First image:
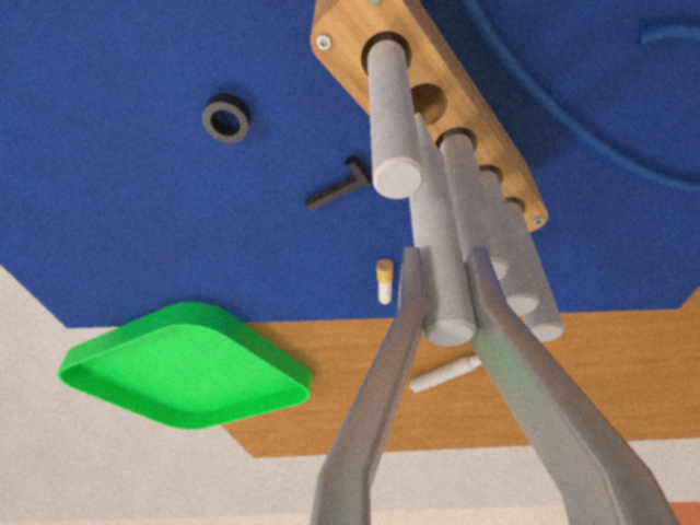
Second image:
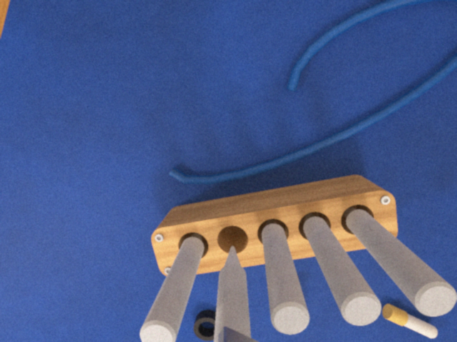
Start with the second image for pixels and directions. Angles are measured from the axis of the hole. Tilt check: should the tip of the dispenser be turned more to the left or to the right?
right
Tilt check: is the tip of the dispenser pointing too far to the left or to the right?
left
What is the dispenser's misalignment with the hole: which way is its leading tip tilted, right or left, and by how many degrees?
Left, 3 degrees
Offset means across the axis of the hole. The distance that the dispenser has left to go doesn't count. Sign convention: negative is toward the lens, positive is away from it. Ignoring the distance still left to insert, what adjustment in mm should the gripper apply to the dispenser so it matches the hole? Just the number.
-2.7
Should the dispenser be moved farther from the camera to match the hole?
No
